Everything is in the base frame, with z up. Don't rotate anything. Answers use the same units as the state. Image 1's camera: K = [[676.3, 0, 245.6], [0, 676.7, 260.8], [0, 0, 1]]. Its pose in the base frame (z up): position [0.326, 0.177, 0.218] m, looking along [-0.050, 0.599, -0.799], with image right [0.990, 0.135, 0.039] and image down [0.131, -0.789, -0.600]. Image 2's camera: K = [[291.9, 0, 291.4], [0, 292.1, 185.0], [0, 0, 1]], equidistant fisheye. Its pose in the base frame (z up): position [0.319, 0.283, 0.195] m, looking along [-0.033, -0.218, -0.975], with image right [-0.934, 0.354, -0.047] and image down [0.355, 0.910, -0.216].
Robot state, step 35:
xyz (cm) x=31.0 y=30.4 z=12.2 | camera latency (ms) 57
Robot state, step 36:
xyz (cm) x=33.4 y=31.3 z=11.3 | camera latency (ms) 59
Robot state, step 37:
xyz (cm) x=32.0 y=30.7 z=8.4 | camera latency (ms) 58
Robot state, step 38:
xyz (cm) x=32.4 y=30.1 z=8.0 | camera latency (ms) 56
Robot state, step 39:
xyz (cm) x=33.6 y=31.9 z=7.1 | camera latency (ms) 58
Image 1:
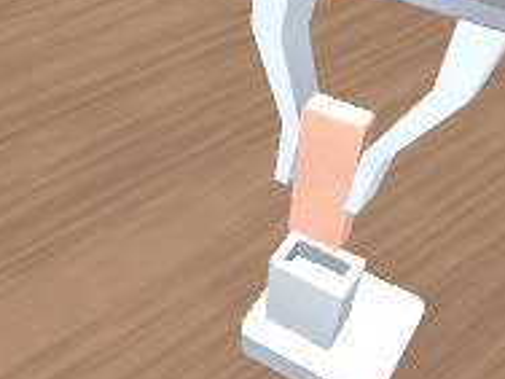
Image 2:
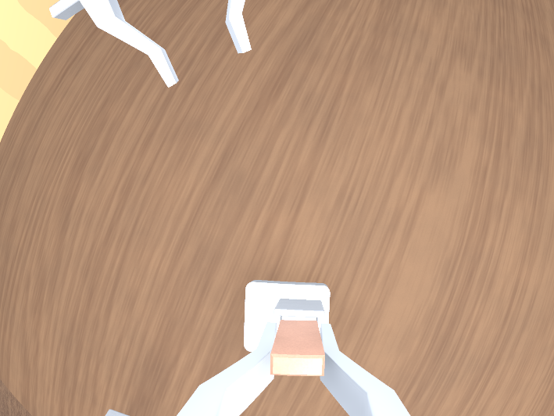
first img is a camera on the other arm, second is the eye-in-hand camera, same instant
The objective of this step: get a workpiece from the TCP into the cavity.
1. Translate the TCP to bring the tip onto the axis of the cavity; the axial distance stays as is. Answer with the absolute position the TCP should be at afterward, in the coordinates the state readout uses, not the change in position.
x=33.8 y=32.3 z=7.1
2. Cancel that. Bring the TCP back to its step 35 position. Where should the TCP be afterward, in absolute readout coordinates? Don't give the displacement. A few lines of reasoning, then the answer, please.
Now at x=33.6 y=31.9 z=7.1
Move by x=-2.6 y=-1.5 z=5.1
x: 33.6 - 2.6 = 31.0
y: 31.9 - 1.5 = 30.4
z: 7.1 + 5.1 = 12.2
Answer: x=31.0 y=30.4 z=12.2
